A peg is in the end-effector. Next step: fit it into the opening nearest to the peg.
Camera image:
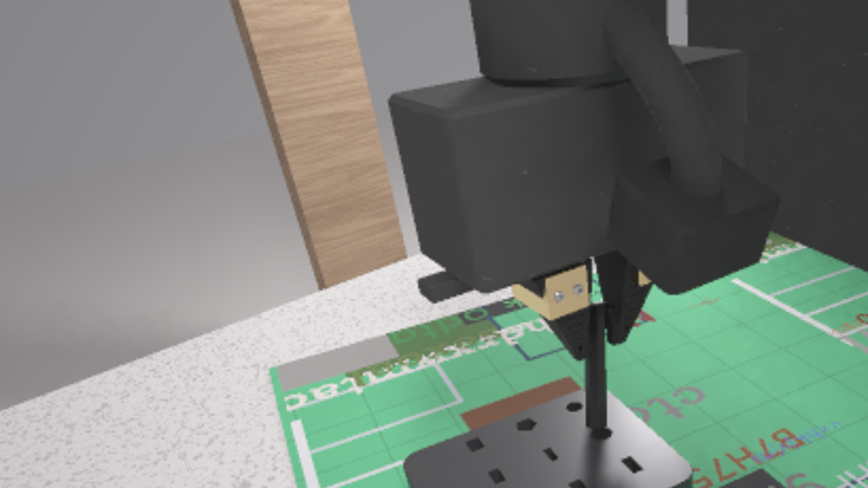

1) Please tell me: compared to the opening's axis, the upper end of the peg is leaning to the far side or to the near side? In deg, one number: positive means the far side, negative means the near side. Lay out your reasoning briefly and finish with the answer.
If it were straight, the peg would be seen about 54° from end-on
It's seen about 74° from end-on
Its upper end leans 74 - 54 = 20° to the far side, so its tip points to the near side
Answer: 20

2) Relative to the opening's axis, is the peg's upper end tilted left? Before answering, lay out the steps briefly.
Tip at (596, 426)
50 mm back along its center line: (595, 306)
If it were straight, that would be at (585, 320)
The difference has a component of 10.8 px right
At about 2.55 px/mm, that's 10.8 / 2.55 = 4.2 mm
Its upper end leans asin(4.2 / 50) = 5° that way, so its tip points left
Answer: no
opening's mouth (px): (601, 433)
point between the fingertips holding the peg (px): (599, 349)
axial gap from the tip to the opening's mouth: 1.6 mm
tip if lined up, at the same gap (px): (601, 430)
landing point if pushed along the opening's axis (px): (596, 429)
